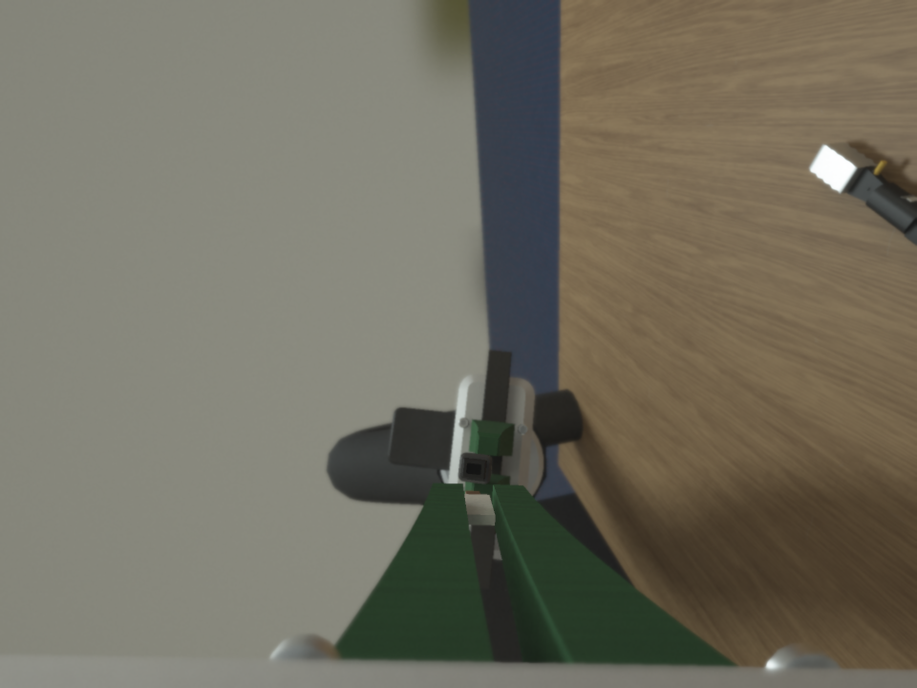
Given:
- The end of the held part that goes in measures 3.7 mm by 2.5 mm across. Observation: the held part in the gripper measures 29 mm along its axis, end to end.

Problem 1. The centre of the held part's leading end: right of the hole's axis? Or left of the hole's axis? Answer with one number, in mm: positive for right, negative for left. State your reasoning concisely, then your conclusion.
Leading end at (472, 495), hole at (473, 468)
Gap along the axis ≈ 12.8 mm
Pushed straight in, it lands at (474, 491)
Its miss has a component of 0.6 px right
Scale that way ≈ 3.5 px/mm
Offset = 0.6 / 3.5 = 0.2 mm
=> +0.2
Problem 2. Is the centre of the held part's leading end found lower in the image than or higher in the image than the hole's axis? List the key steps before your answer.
Leading end at (472, 495), hole at (473, 468)
Gap along the axis ≈ 12.8 mm
Pushed straight in, it lands at (474, 491)
Its miss has a component of 22.9 px down in the image
Scale that way ≈ 3.63 px/mm
Offset = 22.9 / 3.63 = 6.3 mm
=> Lower
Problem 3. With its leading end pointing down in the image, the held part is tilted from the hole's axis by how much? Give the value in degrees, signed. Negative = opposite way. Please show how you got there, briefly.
Leading end at (472, 495)
20 mm back along its center line: (477, 511)
If it were straight, that would be at (467, 503)
The difference has a component of 7.9 px down in the image
At about 4.76 px/mm, that's 7.9 / 4.76 = 1.7 mm
Its tail end leans asin(1.7 / 20) = 5° that way, so its leading end points up in the image
=> -5
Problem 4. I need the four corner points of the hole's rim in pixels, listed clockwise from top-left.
(467, 462), (481, 464), (480, 475), (465, 473)
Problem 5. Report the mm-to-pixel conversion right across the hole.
3.5
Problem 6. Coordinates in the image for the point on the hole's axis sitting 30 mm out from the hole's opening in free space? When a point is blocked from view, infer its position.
(467, 473)
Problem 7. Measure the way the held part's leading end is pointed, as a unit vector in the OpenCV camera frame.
[-0.03, 0.13, 0.99]
